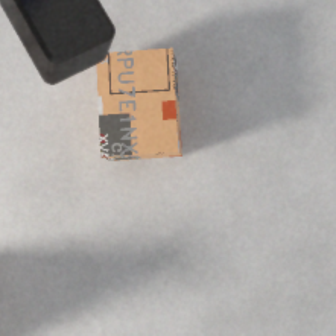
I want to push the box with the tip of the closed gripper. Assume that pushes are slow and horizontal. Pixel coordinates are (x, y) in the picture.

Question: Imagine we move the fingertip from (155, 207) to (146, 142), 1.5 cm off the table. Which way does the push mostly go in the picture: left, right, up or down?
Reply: up

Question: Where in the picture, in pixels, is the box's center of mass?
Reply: (140, 106)

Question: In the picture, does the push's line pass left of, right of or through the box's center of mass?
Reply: Through it

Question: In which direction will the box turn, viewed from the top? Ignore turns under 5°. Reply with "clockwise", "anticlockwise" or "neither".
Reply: neither
